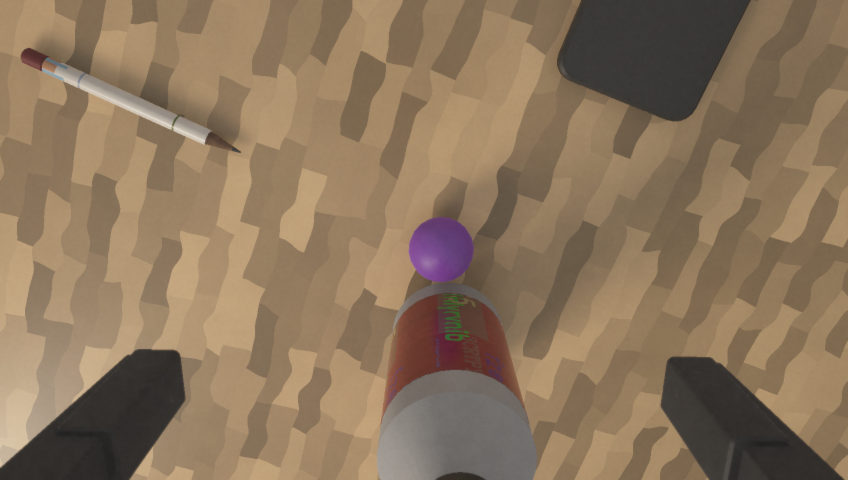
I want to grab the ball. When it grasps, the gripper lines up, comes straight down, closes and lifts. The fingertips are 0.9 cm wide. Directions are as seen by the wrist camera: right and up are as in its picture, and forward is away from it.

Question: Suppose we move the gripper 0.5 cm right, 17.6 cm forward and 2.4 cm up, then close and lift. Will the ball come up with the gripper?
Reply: Yes

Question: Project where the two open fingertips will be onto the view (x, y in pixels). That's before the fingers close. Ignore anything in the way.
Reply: (335, 246) and (531, 248)

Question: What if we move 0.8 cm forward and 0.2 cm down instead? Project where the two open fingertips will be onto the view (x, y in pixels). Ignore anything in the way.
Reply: (198, 376) and (648, 382)

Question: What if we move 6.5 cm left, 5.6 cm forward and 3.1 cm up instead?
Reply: (41, 229) and (368, 234)
